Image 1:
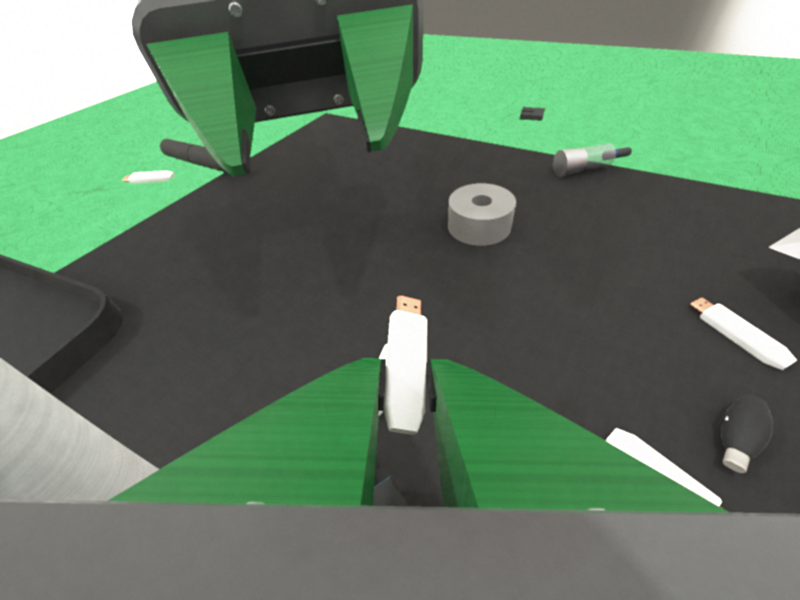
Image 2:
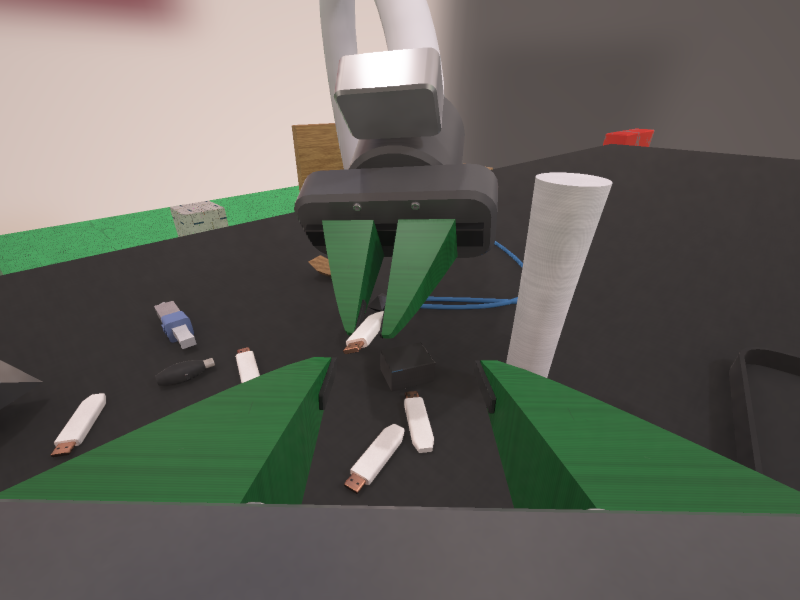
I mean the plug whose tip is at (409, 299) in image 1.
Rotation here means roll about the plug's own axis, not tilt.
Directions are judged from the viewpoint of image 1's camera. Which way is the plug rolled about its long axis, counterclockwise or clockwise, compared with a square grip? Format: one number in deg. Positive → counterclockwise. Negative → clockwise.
-17
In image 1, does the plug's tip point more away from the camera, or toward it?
Away
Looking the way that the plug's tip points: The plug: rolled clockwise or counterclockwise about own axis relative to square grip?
Clockwise
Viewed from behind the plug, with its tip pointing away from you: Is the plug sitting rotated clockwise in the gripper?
Yes
